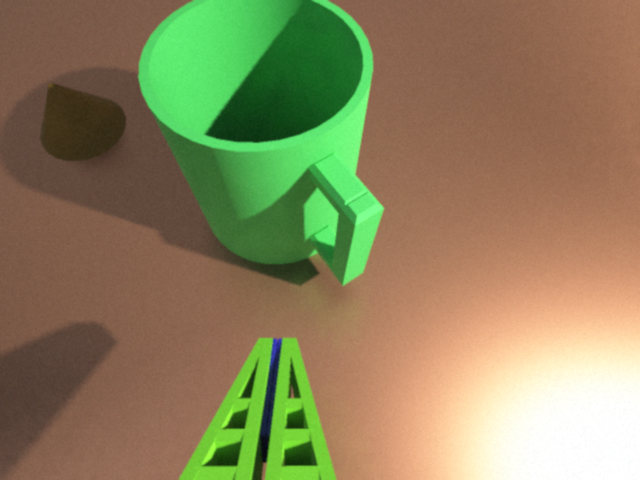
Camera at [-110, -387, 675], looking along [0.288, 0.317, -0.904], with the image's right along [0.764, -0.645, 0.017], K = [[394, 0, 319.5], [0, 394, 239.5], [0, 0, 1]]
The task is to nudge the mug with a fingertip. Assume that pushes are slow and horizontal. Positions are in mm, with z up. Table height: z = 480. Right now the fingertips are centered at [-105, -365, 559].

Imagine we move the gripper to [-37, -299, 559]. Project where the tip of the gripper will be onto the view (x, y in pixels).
[313, 102]

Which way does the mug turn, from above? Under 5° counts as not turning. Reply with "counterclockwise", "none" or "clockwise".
counterclockwise

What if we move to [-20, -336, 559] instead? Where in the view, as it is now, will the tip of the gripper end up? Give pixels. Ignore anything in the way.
[409, 139]

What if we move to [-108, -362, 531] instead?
[272, 363]

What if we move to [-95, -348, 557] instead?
[272, 286]

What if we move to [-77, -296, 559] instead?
[223, 152]

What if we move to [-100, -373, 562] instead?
[309, 358]

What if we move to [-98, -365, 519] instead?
[302, 356]

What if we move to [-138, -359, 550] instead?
[176, 414]

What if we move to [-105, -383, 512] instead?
[315, 407]
